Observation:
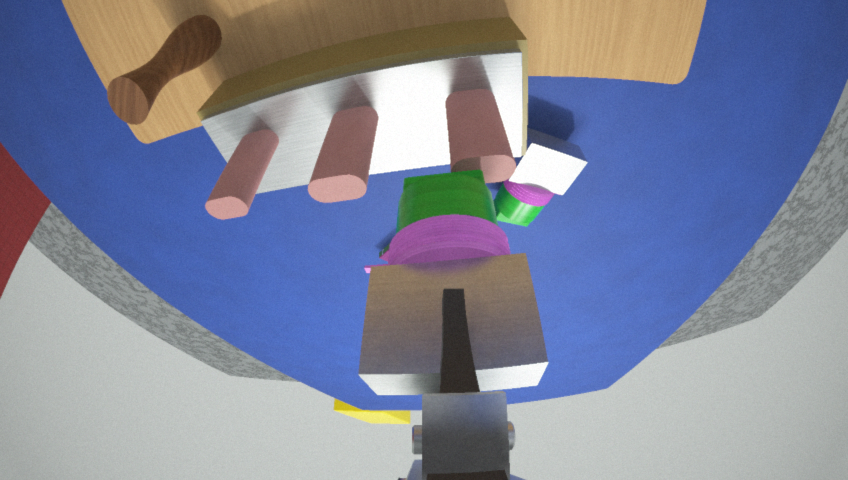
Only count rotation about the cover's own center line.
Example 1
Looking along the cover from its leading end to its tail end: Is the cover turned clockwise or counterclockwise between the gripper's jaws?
clockwise

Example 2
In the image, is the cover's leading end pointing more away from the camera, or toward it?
away
